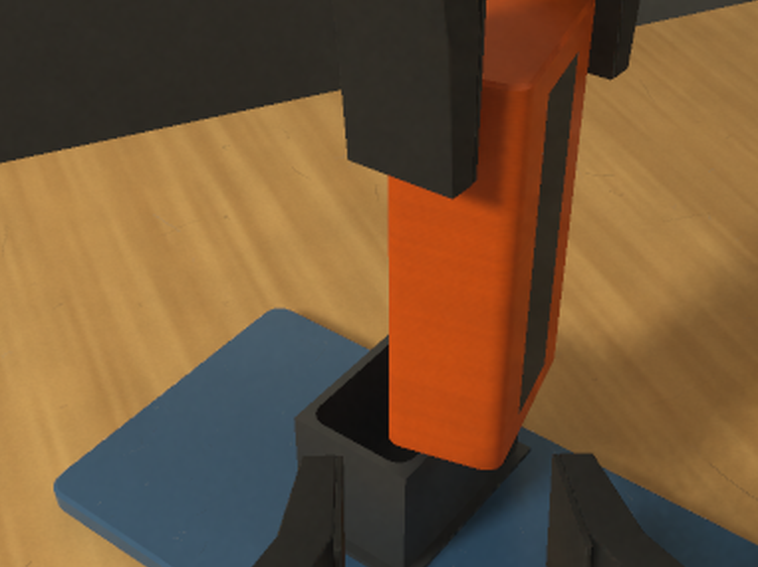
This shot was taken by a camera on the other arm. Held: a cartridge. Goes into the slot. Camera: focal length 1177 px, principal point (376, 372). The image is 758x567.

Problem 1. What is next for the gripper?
Tilt the cartridge's tail end 3° toward the viewer, pivoting on its tip. Roll it 14° clockwise, as seen from its tail end. Shift the cartridge 11 mm to the left and 6 mm away from the viewer. Then slide it straight in.
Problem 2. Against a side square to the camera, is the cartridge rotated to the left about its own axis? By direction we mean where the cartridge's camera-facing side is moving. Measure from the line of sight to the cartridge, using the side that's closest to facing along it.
Yes
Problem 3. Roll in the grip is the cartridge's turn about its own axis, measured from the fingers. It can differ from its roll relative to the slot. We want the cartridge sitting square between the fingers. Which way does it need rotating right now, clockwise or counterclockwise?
It needs rotating clockwise, by 14°.
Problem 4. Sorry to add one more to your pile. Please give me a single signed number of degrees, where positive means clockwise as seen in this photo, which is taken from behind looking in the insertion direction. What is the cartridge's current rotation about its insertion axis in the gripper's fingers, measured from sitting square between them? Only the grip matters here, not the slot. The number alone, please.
-14
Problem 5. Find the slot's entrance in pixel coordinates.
(414, 385)
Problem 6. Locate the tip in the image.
(474, 397)
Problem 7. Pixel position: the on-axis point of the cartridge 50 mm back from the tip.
(490, 132)
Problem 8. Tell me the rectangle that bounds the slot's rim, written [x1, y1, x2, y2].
[307, 313, 514, 468]
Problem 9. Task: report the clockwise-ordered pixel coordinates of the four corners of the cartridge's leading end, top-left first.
(456, 330), (553, 354), (494, 473), (387, 442)
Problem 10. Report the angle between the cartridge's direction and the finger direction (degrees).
0°
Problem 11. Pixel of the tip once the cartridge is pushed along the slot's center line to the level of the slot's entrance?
(473, 412)
